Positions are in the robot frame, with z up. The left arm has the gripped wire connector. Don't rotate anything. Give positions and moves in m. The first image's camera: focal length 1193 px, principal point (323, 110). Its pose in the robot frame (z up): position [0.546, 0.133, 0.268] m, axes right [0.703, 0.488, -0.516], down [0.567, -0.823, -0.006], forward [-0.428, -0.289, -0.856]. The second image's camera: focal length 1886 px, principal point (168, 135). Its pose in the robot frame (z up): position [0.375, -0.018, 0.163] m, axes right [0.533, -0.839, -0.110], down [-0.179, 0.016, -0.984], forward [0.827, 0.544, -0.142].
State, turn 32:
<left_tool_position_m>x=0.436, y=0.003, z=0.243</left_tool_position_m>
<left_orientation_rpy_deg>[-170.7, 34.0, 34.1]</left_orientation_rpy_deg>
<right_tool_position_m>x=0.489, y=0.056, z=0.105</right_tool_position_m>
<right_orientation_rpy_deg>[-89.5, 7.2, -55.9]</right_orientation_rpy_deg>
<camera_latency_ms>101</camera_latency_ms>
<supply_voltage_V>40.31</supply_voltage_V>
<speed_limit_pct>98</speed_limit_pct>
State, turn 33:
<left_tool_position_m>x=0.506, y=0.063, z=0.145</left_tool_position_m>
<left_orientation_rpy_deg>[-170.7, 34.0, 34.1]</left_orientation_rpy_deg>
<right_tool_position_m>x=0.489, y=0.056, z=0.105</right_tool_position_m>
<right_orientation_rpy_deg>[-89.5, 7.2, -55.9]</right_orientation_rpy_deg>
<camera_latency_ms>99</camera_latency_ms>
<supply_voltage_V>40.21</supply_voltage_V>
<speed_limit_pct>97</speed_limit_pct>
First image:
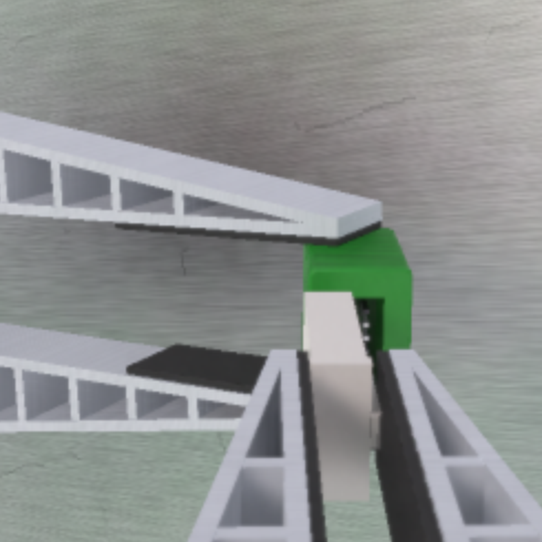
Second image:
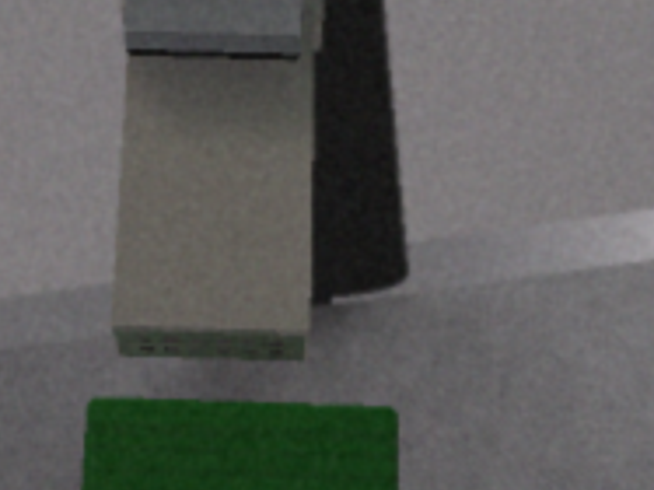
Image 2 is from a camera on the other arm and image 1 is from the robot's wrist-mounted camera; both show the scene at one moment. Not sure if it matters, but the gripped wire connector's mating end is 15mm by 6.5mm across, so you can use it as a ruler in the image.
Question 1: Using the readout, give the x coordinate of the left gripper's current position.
0.506 m

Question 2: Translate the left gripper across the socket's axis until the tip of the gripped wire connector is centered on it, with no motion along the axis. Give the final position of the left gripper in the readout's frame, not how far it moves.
x=0.511, y=0.063, z=0.142

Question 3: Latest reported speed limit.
97%
